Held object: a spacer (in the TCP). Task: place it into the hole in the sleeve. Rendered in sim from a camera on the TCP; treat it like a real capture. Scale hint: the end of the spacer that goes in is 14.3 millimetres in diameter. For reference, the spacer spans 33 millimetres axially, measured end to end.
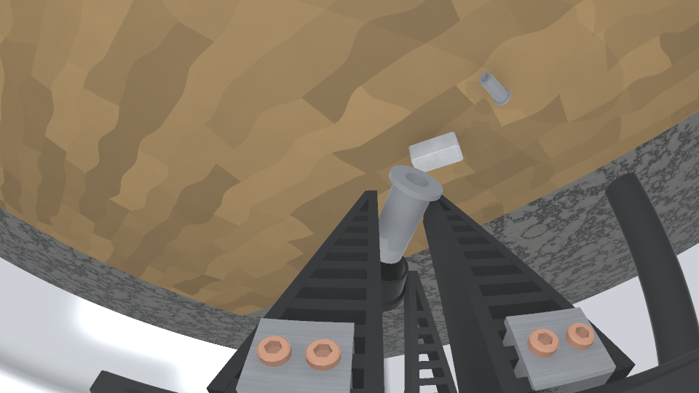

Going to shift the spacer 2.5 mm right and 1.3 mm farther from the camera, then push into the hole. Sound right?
No. Tilt the spacer's back end 13° left and 17° closer to the camera, pivoting on its tip. Then make that move, and push it straight in.

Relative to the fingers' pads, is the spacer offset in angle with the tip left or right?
left
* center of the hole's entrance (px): (387, 266)
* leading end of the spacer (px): (384, 250)
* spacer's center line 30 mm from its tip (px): (414, 186)
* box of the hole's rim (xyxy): [370, 252, 405, 280]
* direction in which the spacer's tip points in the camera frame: [-0.29, 0.82, 0.49]
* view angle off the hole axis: 34°
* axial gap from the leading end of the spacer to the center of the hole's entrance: 12.0 mm
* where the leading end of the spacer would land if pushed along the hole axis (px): (381, 267)
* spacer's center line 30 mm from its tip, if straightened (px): (393, 195)
